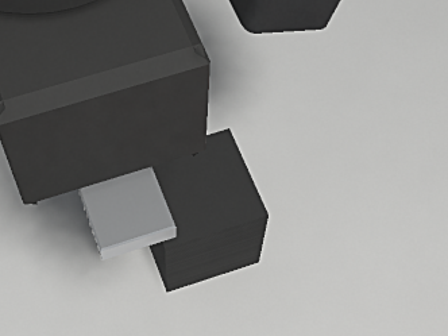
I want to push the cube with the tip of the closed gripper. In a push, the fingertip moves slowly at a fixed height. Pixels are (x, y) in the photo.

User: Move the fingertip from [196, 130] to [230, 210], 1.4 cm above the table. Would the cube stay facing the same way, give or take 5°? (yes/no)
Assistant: no
